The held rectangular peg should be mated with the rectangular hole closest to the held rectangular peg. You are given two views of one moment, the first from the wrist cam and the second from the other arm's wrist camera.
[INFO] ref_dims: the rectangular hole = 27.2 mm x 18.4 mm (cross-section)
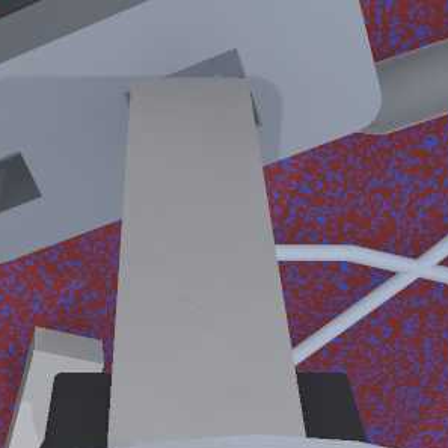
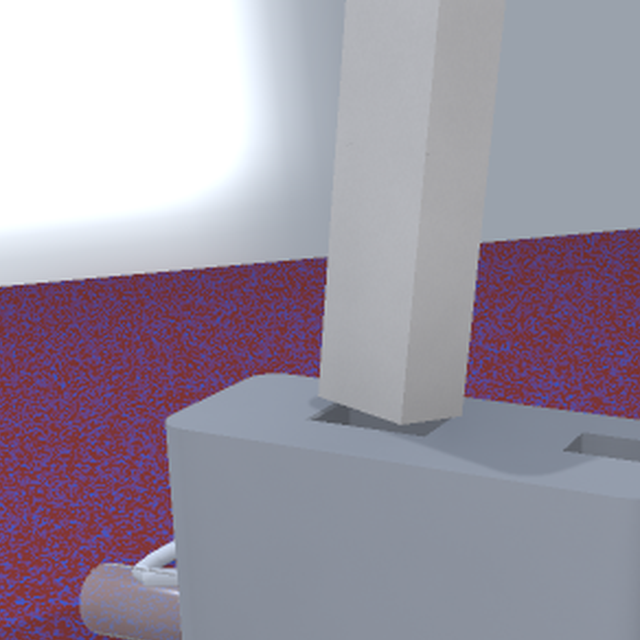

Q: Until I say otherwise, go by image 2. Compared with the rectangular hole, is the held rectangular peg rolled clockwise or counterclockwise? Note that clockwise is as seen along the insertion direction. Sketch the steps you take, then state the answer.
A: Across its tip, its midline runs from [358, 410] to [418, 402]
Matched to the rectangular hole, that would run from [370, 413] to [406, 399]
So it's rolled about 22° clockwise
Answer: clockwise
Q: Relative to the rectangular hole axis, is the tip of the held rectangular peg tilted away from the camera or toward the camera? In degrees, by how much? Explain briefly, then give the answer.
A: If it were straight, the held rectangular peg would be seen about 73° from end-on
It's seen about 77° from end-on
Its tail end leans 77 - 73 = 4° away from the camera, so its tip points toward the camera
Answer: toward, 4°
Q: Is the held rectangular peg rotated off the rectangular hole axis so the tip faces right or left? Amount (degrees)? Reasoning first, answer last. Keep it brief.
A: Tip at [389, 406]
50 mm back along its center line: [409, 170]
If it were straight, that would be at [387, 171]
The difference has a component of 22.8 px right
At about 4.87 px/mm, that's 22.8 / 4.87 = 4.7 mm
Its tail end leans asin(4.7 / 50) = 5° that way, so its tip points left
Answer: left, 5°
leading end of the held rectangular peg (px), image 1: [188, 114]
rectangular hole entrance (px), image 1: [193, 110]
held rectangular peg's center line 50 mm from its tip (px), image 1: [193, 227]
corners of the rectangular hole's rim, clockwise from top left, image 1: [126, 95], [234, 51], [258, 124], [154, 164]
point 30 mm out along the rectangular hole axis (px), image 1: [198, 156]
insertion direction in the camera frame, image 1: [0.00, -0.59, 0.81]
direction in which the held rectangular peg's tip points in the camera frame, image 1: [0.01, -0.68, 0.73]
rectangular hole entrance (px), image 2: [384, 415]
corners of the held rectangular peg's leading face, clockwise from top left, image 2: [318, 396], [378, 389], [461, 416], [400, 424]
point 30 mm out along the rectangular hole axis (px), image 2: [382, 279]
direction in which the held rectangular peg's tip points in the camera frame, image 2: [-0.08, 0.95, 0.31]
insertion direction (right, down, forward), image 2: [0.01, 0.92, 0.38]
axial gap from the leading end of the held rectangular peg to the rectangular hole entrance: 2.2 mm
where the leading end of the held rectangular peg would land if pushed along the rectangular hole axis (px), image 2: [389, 415]
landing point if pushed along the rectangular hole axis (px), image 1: [188, 111]
